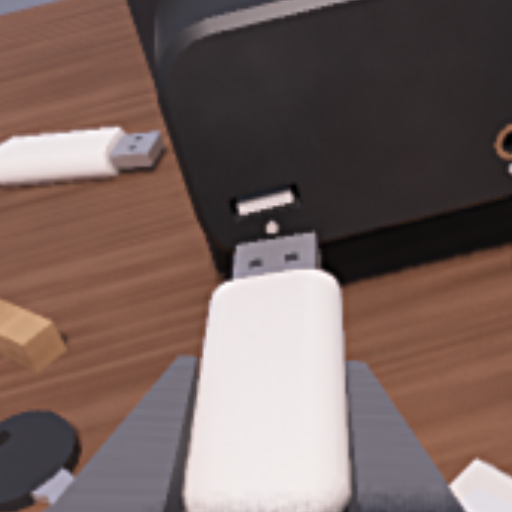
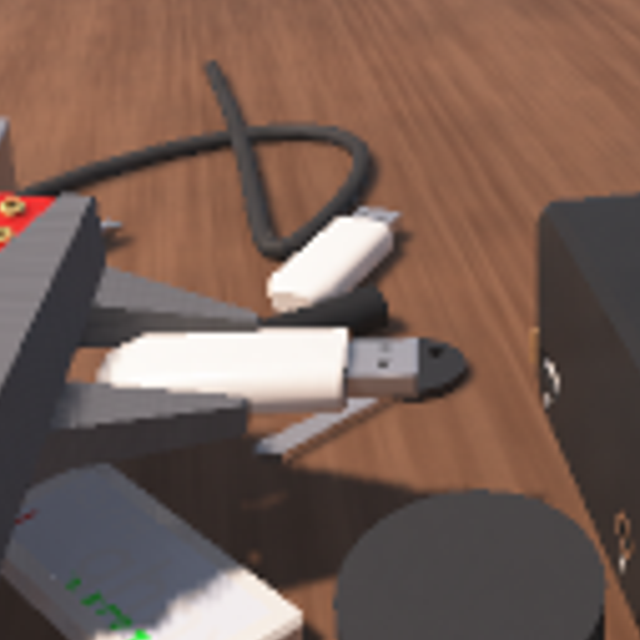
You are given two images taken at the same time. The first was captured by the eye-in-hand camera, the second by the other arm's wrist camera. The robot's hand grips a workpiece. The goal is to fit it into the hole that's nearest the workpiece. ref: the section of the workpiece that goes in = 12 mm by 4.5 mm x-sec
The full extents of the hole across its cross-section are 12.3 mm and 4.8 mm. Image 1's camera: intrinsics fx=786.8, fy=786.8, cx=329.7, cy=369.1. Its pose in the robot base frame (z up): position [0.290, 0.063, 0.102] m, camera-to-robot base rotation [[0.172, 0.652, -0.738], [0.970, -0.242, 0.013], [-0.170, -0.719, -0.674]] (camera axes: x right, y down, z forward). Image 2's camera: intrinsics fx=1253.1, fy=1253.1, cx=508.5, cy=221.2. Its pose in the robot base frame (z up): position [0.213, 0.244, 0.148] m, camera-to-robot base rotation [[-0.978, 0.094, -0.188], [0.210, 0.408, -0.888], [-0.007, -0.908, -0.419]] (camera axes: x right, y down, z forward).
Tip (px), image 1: (278, 250)
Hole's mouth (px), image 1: (265, 202)
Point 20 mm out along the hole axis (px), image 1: (279, 266)
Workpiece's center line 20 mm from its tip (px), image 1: (274, 337)
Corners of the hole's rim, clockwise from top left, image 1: (227, 199), (296, 182), (301, 206), (234, 222)
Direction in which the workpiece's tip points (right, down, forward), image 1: [-0.02, -0.68, 0.73]
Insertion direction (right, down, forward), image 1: [-0.17, -0.65, 0.74]
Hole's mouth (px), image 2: (549, 373)
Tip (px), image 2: (418, 366)
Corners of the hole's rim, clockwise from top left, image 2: (541, 344), (558, 380), (558, 404), (541, 367)
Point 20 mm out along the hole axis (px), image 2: (437, 387)
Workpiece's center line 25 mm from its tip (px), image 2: (270, 371)
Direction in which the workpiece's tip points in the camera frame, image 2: [1.00, -0.03, 0.05]
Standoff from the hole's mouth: 23.1 mm
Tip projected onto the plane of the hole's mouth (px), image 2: (550, 351)
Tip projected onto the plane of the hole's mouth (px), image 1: (261, 177)
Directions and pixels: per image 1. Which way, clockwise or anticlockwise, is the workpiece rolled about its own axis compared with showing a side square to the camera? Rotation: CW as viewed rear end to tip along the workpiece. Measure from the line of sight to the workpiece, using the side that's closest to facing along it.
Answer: Anticlockwise
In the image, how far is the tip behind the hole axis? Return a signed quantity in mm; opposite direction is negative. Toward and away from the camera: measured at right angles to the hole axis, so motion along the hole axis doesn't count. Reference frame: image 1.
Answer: -5.0
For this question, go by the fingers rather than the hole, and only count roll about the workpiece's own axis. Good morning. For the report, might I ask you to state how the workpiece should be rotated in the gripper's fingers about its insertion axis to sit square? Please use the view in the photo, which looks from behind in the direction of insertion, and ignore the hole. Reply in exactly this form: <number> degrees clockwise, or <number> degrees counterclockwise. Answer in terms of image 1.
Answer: 14 degrees clockwise
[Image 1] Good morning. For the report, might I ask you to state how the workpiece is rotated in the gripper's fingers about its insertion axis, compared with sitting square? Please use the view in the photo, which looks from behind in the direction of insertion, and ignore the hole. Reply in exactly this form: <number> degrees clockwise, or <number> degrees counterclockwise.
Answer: 14 degrees counterclockwise
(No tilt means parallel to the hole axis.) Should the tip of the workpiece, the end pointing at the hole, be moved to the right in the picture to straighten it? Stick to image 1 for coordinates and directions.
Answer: No
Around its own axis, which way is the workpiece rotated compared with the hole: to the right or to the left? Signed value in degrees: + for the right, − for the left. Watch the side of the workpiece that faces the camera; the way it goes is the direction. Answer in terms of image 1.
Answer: -1
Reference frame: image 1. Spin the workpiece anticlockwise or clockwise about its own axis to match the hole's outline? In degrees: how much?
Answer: 1 deg clockwise
